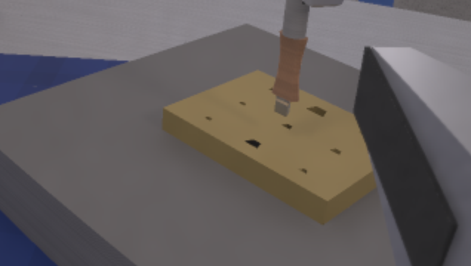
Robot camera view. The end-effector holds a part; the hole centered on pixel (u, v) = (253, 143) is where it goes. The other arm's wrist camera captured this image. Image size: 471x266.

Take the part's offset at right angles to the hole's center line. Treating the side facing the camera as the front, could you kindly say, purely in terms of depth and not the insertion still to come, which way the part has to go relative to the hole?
Toward the front
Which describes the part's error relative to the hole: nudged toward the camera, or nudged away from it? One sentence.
It's nudged away from the camera.
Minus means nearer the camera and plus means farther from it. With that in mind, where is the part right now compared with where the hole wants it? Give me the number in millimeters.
+5.5 mm
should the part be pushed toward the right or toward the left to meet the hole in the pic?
toward the left
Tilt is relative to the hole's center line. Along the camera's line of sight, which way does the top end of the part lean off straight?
Away from the camera
